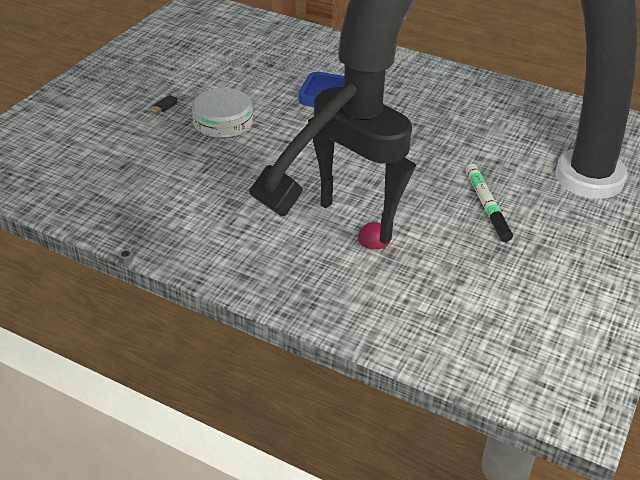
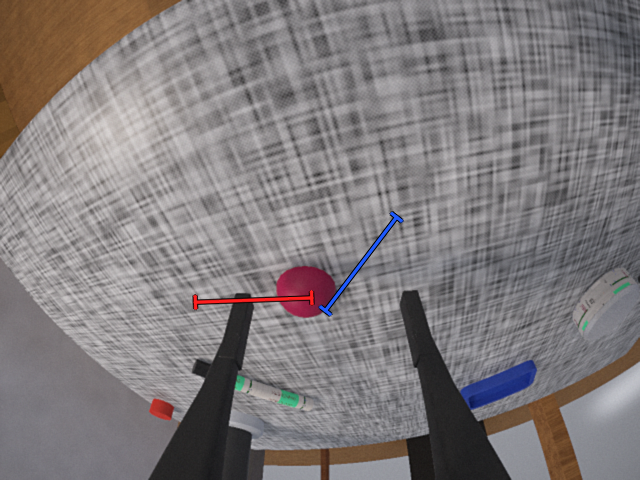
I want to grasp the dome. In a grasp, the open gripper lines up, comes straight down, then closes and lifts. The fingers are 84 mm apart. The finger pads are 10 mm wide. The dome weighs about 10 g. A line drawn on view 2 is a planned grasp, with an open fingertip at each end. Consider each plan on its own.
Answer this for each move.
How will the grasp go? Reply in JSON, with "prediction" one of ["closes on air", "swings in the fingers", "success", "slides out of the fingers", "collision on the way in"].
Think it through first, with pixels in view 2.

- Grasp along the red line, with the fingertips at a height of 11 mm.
Open fingertips: (195, 302) and (311, 297)
Way in: a finger hits the dome at (312, 309).
Answer: {"prediction": "collision on the way in"}

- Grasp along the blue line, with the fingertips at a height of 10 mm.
Open fingertips: (325, 310) and (396, 217)
Way in: a finger hits the dome at (316, 315).
Answer: {"prediction": "collision on the way in"}
